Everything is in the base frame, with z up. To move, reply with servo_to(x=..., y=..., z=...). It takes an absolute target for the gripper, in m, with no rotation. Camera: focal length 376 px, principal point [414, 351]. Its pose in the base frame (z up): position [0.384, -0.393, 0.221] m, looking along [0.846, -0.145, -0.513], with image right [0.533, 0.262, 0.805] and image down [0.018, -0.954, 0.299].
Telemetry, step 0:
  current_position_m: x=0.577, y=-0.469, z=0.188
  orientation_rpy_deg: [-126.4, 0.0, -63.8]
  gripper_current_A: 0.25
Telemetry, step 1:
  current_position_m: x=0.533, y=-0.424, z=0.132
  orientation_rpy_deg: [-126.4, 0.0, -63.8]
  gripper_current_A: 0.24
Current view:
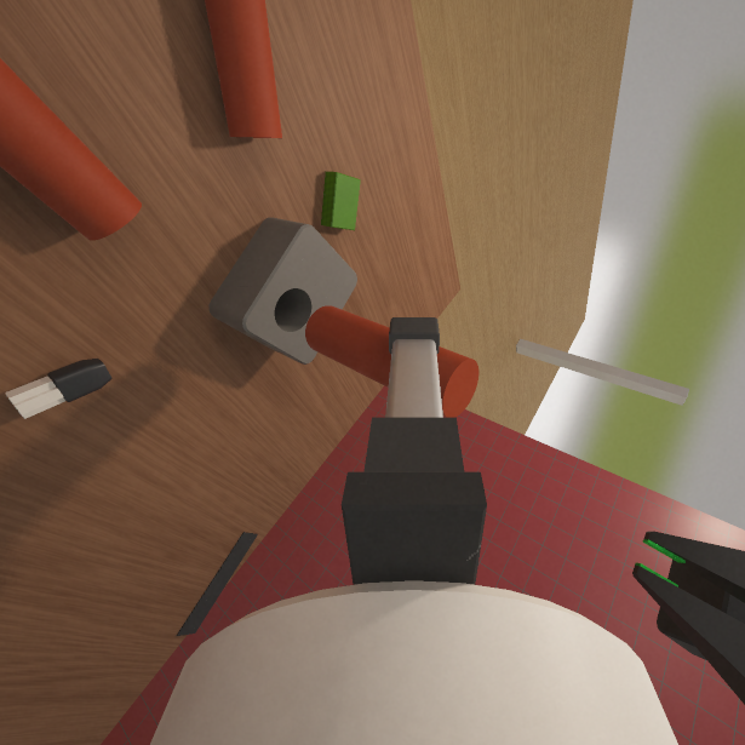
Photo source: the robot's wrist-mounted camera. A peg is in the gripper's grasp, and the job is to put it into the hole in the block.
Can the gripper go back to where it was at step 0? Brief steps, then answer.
Now at x=0.533, y=-0.424, z=0.132
Move by x=0.044, y=-0.045, z=0.056
x: 0.533 + 0.044 = 0.577
y: -0.424 - 0.045 = -0.469
z: 0.132 + 0.056 = 0.188
Answer: servo_to(x=0.577, y=-0.469, z=0.188)
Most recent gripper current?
0.24 A
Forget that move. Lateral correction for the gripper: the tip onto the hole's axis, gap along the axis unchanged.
servo_to(x=0.537, y=-0.421, z=0.132)
